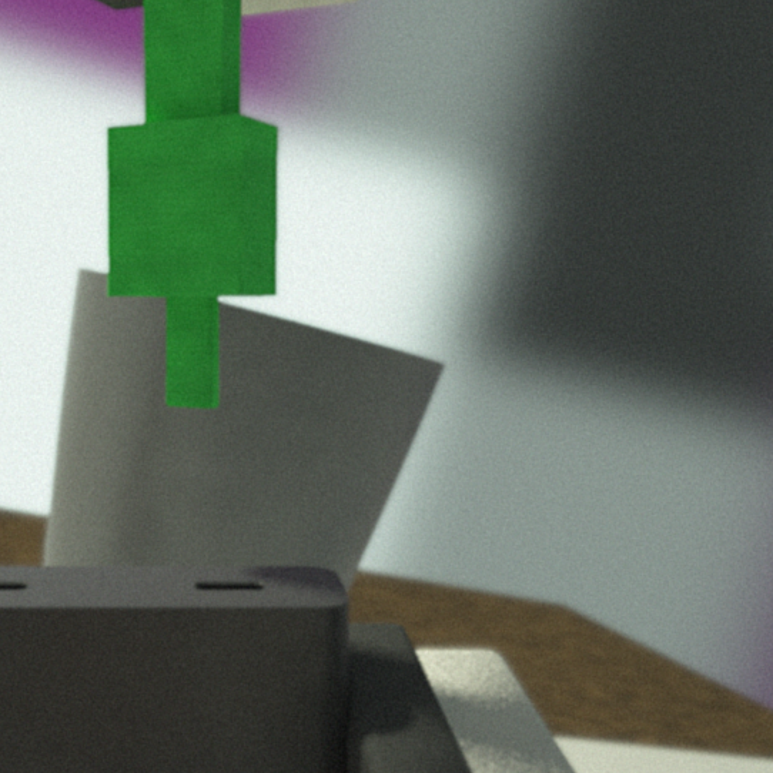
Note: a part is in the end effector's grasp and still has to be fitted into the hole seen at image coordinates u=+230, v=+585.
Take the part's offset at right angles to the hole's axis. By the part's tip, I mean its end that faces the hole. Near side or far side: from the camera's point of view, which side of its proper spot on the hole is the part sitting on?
Far side
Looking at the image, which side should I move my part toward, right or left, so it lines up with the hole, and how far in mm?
Right, 2.8 mm
